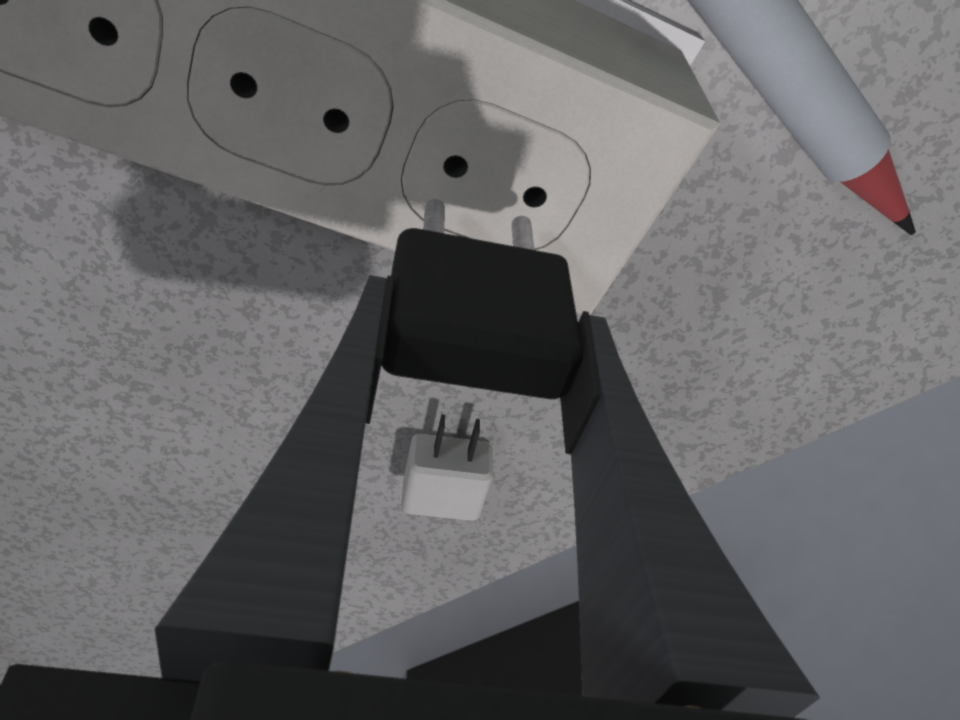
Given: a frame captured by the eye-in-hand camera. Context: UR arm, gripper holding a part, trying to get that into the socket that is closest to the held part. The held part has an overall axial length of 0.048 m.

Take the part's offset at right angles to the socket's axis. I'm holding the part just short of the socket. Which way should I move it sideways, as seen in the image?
Right.
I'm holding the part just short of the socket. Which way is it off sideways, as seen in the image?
Left.
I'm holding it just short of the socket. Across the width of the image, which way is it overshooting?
To the left.
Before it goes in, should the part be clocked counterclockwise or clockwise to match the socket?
clockwise
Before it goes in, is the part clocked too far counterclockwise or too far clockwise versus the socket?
counterclockwise
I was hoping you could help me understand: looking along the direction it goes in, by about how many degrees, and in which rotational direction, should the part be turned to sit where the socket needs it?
10° clockwise
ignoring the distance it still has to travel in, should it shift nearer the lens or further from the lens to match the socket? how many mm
nearer the lens, 3.5 mm
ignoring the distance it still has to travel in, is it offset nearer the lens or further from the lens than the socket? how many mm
further from the lens, 3.5 mm
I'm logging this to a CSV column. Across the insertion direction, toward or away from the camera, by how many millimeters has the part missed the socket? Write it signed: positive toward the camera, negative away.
-3.5
